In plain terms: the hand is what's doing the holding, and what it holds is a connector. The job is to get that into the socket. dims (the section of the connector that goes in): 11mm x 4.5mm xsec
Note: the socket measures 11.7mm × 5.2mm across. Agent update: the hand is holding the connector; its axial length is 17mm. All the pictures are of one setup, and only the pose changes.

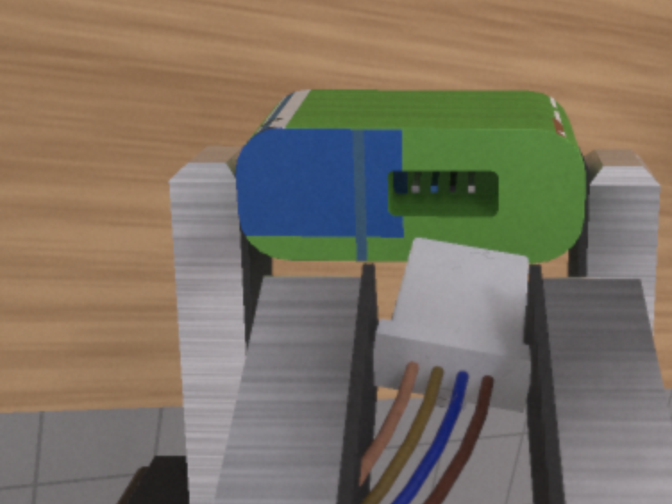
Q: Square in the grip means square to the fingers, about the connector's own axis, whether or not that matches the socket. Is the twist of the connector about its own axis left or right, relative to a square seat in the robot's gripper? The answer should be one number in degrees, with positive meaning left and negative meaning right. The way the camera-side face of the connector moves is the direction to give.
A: -8
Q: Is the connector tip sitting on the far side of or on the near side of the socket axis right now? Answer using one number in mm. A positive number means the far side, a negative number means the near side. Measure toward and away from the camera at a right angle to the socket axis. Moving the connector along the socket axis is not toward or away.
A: +3.2
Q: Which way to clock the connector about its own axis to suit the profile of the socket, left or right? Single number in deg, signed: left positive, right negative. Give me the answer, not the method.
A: +8
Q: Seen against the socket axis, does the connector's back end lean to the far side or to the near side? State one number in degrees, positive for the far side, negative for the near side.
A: +5
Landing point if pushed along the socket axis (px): [469, 223]

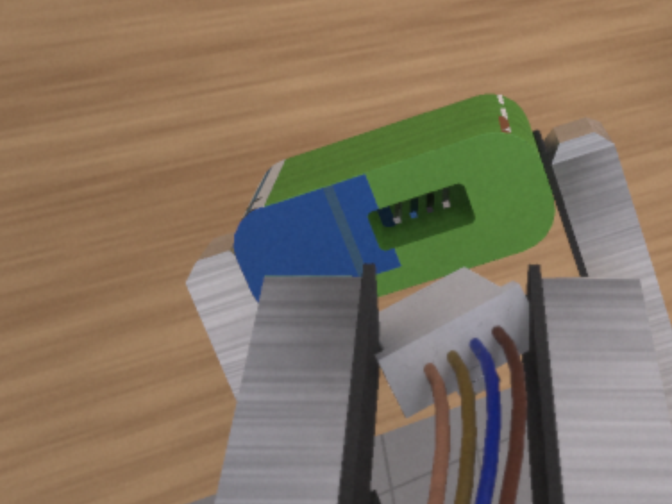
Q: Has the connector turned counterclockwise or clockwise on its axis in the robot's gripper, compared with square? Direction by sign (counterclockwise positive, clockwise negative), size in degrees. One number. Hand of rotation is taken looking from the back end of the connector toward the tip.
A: +26
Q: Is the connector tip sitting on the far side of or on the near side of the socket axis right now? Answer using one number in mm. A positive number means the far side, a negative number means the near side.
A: +1.8
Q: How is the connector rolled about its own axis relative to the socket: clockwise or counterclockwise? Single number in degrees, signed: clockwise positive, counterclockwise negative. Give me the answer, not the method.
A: -5
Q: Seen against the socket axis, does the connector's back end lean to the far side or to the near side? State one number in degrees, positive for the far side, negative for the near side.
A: -19
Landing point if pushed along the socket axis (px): [426, 232]
